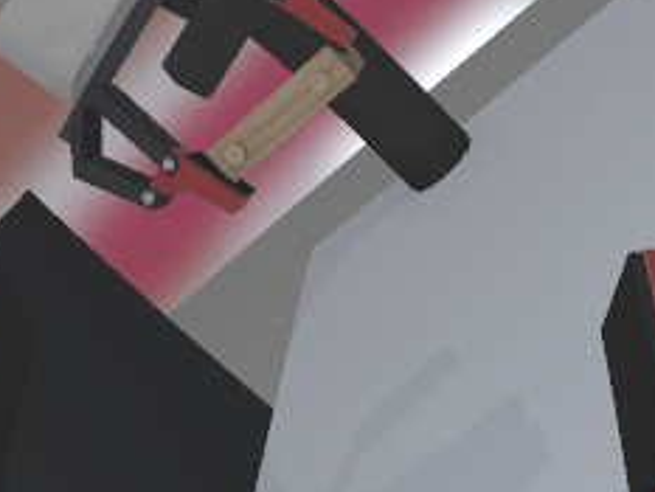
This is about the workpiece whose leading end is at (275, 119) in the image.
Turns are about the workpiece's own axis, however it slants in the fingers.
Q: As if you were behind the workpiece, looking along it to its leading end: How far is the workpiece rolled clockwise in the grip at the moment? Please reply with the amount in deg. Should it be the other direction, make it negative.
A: -16
